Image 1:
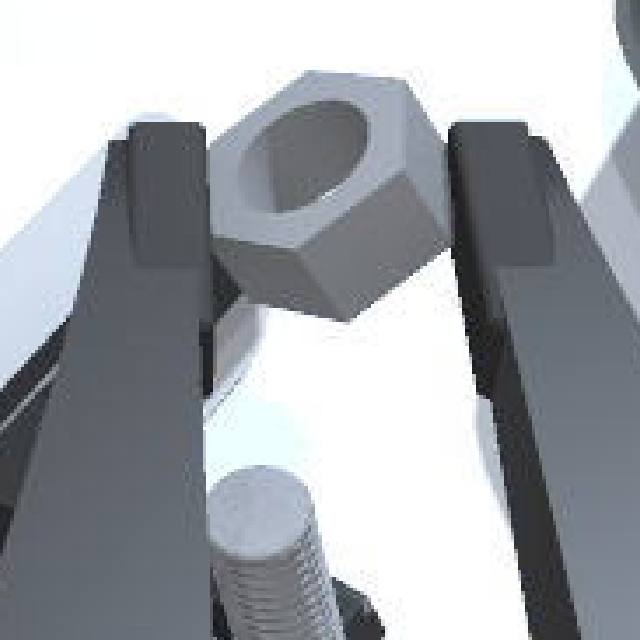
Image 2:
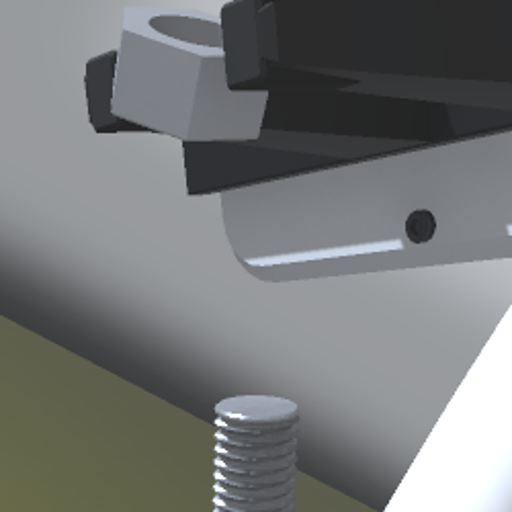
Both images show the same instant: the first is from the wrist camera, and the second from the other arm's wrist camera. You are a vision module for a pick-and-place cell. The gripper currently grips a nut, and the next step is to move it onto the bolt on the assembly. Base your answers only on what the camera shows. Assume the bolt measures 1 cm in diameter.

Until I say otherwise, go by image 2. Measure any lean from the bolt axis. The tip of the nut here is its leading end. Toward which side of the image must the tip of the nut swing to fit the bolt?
Right
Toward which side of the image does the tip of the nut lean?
Left
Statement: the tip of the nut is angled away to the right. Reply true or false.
false
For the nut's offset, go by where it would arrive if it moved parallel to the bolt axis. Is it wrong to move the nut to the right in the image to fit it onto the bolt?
No
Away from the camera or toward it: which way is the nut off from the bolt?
away
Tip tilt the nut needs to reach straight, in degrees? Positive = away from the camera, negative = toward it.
-15.1°
